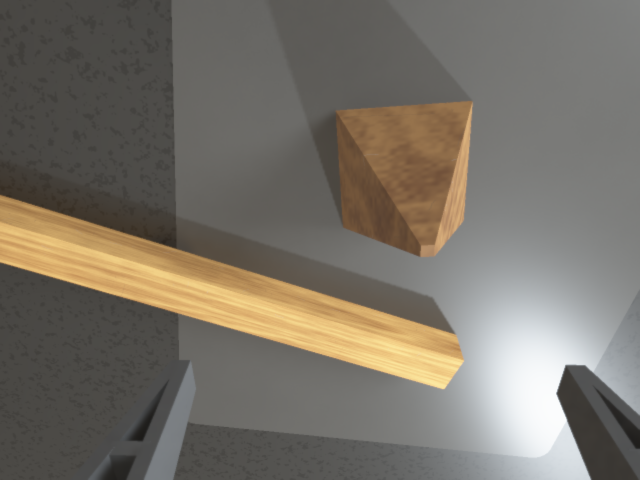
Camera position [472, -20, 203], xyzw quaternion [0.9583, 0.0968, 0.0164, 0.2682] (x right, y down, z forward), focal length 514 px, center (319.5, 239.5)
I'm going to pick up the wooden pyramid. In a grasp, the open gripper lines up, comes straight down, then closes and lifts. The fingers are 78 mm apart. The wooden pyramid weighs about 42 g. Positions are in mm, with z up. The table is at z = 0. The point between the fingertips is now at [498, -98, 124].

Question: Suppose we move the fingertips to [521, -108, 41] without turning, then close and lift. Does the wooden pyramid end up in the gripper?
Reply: Yes.

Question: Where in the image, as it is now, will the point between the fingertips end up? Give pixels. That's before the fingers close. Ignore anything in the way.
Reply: [415, 235]

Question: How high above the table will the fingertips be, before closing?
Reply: 41 mm
